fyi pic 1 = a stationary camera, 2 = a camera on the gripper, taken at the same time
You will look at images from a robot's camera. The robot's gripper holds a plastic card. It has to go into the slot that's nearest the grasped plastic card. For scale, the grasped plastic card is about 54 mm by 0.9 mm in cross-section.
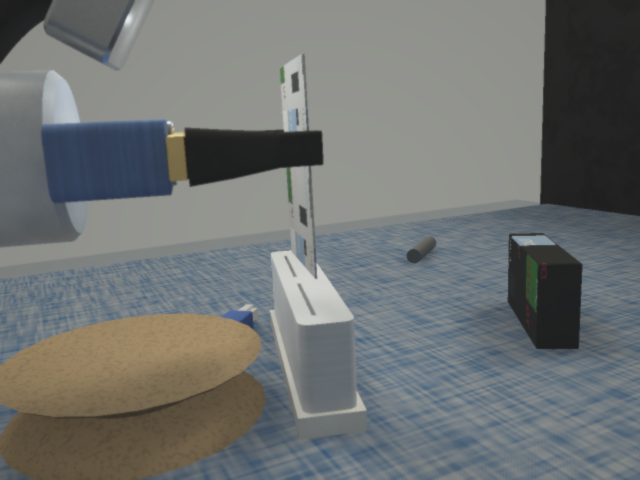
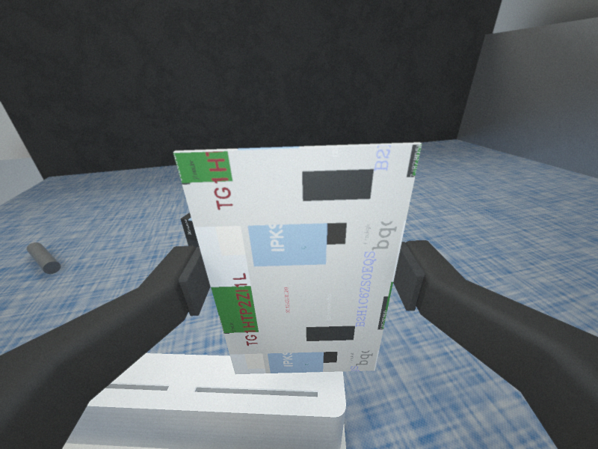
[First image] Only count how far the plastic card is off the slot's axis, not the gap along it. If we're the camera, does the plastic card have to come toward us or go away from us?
away from us

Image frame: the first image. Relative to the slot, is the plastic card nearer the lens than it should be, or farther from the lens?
Nearer
